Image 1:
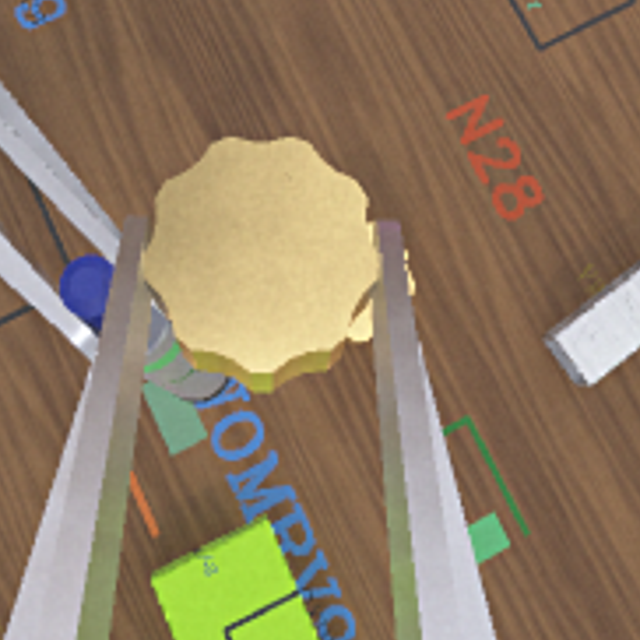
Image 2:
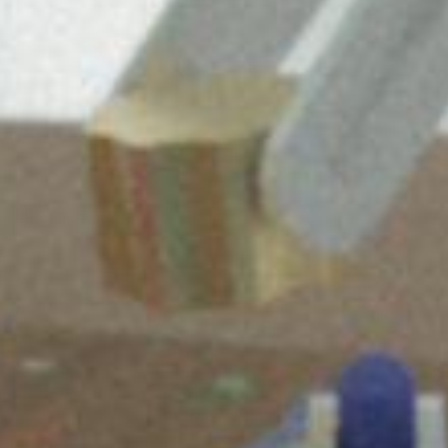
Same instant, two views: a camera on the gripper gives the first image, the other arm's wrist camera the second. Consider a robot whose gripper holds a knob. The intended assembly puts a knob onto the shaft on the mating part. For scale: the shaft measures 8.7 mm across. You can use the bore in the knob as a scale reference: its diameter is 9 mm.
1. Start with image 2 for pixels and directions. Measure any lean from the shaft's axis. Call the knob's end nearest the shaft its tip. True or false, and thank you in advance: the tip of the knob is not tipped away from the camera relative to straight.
True
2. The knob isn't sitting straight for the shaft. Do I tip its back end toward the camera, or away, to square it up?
Toward
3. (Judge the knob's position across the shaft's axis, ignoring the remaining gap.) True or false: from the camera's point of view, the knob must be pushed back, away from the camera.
False
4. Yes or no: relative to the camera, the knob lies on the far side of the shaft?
Yes
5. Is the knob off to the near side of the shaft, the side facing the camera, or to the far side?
far
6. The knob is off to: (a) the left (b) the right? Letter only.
a
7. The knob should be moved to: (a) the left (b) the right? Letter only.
b
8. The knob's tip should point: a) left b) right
a
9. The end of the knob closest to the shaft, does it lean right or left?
It leans right.
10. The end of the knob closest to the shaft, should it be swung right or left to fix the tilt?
It should be swung left.
